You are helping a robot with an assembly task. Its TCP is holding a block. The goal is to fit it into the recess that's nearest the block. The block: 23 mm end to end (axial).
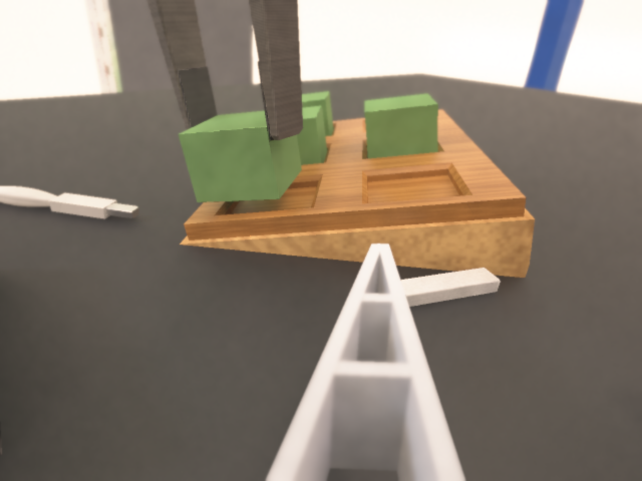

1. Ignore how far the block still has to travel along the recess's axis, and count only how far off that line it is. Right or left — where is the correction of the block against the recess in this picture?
Right

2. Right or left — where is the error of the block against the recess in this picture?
Left

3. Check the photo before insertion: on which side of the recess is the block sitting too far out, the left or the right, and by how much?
The left, 6.7 mm
